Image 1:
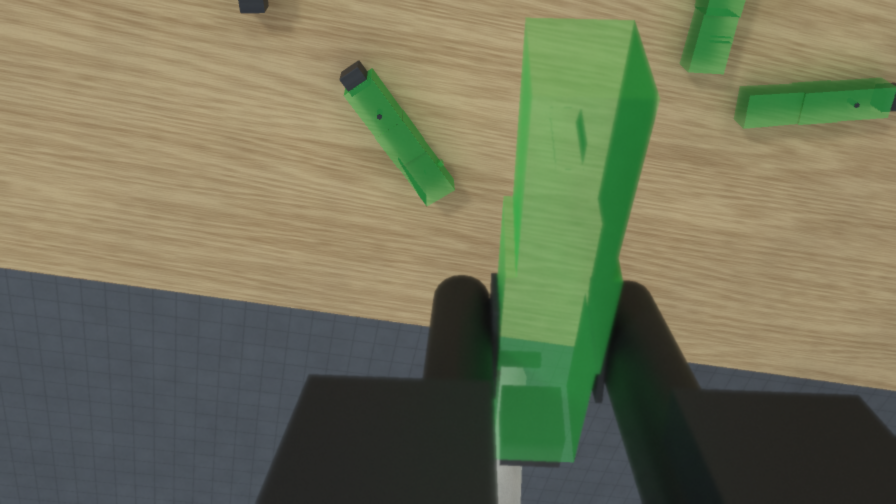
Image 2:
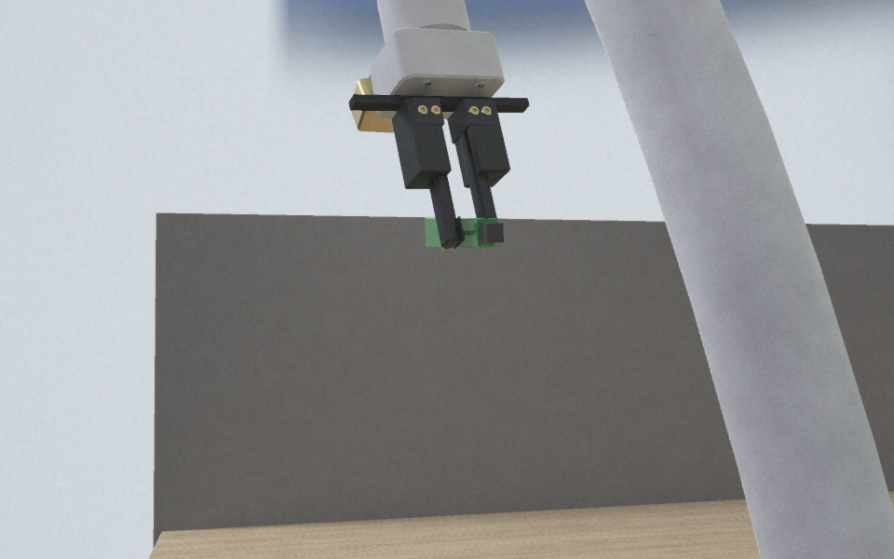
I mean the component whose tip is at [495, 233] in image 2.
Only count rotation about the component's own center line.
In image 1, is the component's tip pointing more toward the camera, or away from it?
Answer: Away

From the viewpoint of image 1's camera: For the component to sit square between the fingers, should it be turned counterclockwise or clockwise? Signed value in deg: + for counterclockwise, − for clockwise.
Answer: 0
